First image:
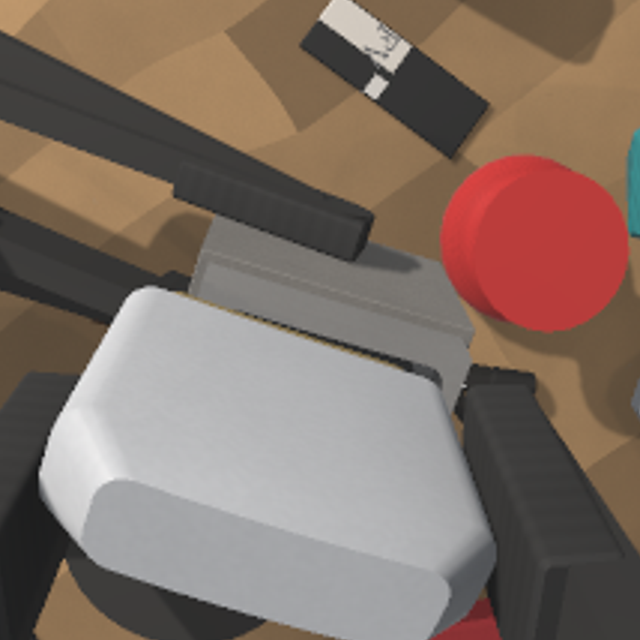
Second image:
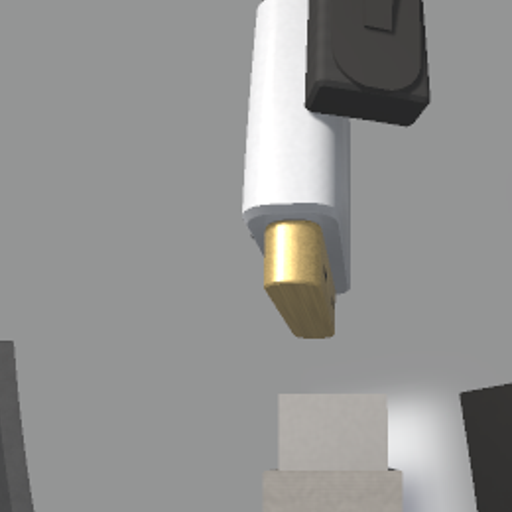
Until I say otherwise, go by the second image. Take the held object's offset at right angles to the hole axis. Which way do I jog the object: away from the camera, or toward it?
away

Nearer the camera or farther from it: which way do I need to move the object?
Farther from it.

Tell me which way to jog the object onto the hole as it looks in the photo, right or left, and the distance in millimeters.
Right, 4.2 millimeters

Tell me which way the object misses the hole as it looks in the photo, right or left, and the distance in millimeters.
Left, 4.2 millimeters
